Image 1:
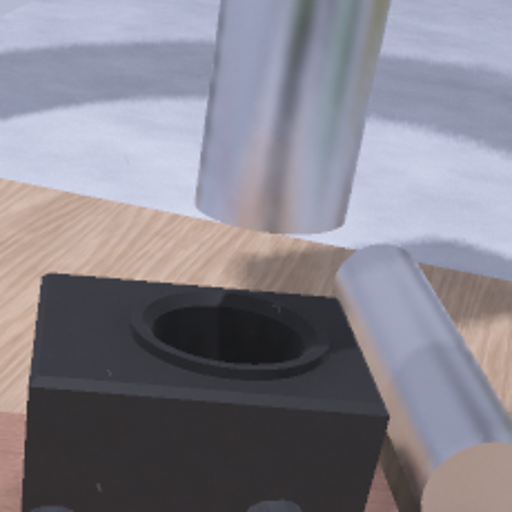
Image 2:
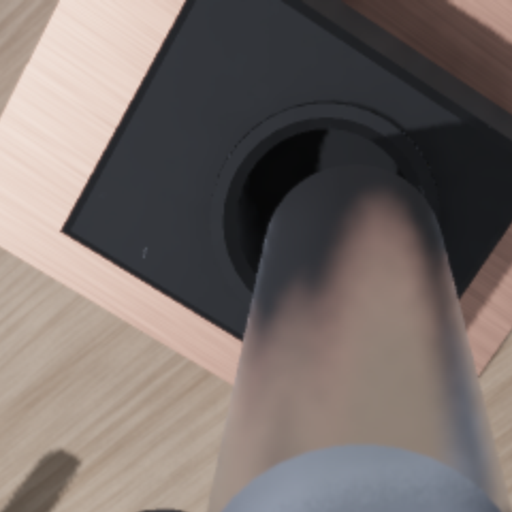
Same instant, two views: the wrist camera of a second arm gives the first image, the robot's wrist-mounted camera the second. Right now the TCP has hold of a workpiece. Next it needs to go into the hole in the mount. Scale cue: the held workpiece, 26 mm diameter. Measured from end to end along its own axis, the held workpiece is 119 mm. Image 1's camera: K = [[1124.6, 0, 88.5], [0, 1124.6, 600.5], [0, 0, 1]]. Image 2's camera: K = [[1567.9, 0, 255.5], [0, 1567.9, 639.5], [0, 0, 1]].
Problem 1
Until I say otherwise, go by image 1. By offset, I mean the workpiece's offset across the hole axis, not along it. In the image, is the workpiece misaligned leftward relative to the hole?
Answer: No

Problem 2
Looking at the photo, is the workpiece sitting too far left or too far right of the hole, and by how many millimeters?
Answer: Too far right, 3 mm

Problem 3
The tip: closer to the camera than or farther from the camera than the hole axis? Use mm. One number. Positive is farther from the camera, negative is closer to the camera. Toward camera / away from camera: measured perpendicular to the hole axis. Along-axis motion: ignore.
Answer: 3

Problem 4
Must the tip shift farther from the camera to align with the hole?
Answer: No

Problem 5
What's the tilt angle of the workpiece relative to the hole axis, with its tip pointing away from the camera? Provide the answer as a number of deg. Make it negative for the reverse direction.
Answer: -1
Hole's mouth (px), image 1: (229, 325)
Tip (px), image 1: (269, 209)
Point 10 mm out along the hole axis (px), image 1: (238, 272)
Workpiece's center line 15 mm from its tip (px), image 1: (285, 116)
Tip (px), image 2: (353, 256)
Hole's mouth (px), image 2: (324, 223)
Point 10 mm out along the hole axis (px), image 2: (324, 238)
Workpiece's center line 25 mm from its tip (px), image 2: (353, 300)
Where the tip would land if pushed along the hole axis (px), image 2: (352, 225)
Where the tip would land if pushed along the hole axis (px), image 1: (249, 323)
